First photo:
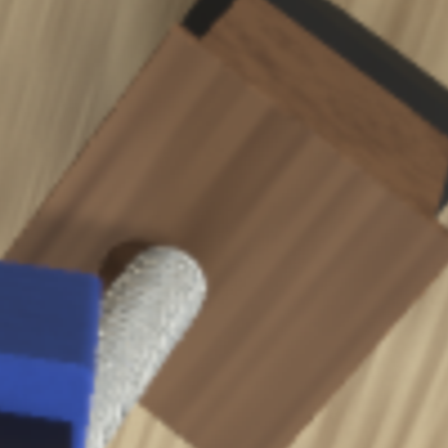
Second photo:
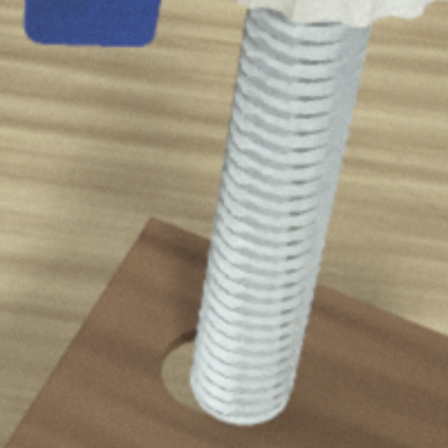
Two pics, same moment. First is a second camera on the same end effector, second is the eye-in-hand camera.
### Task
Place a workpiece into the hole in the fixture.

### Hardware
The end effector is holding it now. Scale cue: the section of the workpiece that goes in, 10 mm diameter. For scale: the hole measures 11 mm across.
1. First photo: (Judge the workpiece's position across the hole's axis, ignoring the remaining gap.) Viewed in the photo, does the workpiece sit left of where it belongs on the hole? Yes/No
No
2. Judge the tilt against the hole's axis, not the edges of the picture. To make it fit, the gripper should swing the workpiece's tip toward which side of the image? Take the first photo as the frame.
Left
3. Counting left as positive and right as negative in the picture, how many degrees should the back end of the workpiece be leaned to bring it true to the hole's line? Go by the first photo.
-2.8°
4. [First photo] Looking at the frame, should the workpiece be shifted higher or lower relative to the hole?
Lower
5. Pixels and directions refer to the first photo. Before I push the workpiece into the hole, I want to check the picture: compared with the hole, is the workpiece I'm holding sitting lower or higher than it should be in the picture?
higher
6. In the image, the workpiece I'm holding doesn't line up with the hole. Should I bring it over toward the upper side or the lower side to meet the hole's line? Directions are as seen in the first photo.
lower
